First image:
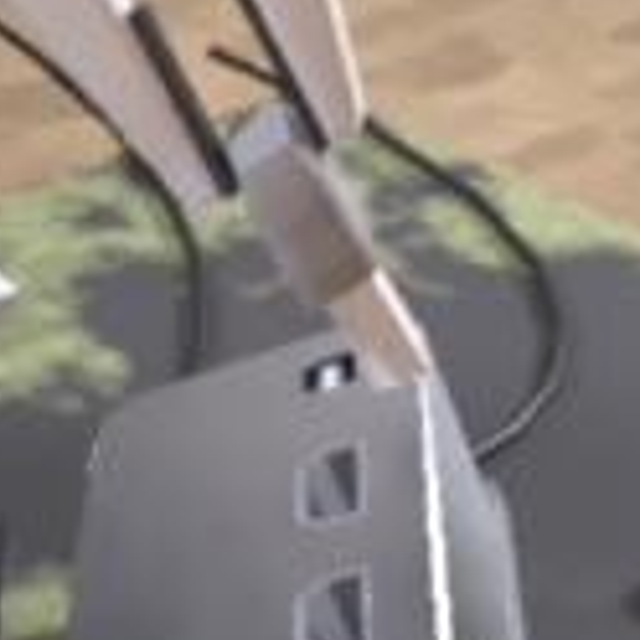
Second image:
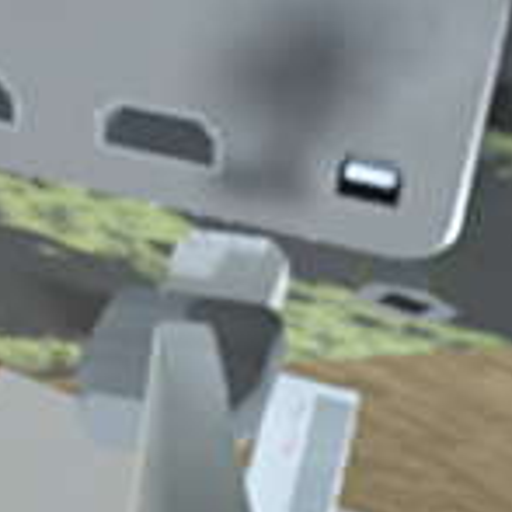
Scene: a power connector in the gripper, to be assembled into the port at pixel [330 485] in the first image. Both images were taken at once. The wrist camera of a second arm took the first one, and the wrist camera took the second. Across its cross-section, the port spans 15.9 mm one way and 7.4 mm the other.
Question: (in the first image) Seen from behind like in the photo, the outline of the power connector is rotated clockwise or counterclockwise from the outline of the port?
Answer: counterclockwise
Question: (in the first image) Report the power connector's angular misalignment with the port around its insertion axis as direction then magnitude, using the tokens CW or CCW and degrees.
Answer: CCW 8
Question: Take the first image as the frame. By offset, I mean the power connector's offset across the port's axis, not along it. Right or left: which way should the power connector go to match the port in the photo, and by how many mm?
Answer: Left, 14.0 mm
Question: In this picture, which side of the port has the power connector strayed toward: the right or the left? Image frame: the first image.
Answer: It has strayed toward the right.
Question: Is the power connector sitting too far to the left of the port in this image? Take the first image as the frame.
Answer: No
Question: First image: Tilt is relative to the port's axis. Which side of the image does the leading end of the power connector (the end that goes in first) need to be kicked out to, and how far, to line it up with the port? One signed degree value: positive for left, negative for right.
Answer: 9°
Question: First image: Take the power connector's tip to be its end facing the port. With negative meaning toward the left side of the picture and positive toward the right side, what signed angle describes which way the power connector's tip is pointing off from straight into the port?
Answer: +9°
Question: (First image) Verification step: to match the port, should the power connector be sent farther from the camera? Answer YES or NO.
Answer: NO
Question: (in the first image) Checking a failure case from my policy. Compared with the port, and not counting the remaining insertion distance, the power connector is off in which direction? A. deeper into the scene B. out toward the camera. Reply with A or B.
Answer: A
